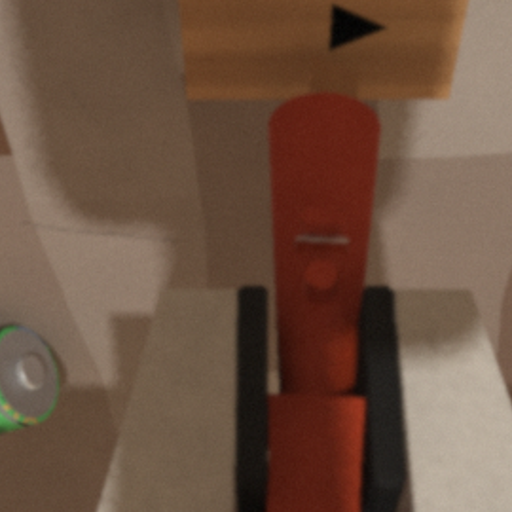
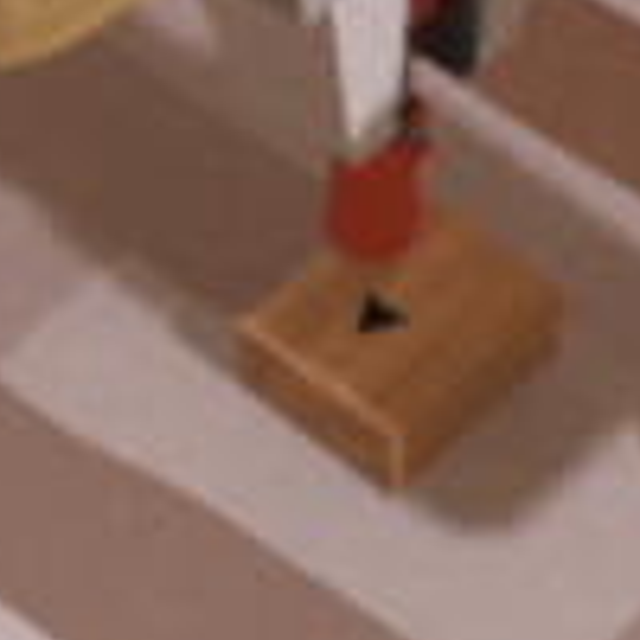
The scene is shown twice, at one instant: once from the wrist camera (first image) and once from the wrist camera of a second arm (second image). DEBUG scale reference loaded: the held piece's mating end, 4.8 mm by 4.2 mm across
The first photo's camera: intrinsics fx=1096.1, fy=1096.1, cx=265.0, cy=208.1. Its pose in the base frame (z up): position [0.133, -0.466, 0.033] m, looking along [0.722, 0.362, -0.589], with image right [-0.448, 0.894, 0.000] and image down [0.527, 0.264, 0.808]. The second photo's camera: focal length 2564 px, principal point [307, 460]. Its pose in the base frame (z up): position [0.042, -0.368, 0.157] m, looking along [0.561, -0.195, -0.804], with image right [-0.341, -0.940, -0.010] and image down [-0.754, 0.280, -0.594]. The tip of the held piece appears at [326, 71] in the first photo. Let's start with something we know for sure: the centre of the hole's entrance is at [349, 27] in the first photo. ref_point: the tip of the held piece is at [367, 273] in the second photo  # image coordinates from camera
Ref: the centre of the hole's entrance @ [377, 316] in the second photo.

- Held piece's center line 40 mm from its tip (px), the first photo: [312, 501]
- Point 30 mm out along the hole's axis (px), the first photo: [368, 321]
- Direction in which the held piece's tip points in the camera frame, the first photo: [0.06, -0.81, 0.58]
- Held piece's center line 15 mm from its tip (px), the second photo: [373, 163]
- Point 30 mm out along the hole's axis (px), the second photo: [381, 100]
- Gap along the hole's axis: 2.3 mm
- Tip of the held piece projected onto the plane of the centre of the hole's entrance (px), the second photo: [366, 288]
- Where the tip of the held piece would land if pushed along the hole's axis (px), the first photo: [325, 53]
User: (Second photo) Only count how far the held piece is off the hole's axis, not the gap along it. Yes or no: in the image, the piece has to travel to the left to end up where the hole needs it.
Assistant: No
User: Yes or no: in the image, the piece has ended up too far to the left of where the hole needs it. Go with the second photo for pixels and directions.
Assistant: Yes
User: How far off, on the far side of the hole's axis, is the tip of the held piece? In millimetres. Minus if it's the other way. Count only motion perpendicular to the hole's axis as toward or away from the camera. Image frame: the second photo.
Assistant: 3.6
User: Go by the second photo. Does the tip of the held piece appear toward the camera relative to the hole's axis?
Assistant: No
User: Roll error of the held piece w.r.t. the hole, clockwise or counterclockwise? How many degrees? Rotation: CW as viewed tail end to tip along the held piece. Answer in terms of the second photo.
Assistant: 0°
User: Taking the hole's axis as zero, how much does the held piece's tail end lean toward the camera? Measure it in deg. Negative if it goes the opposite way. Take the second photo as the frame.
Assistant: -3
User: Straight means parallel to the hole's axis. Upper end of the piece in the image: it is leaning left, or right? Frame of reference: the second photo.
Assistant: right
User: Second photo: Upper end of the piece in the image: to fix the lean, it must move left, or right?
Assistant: left
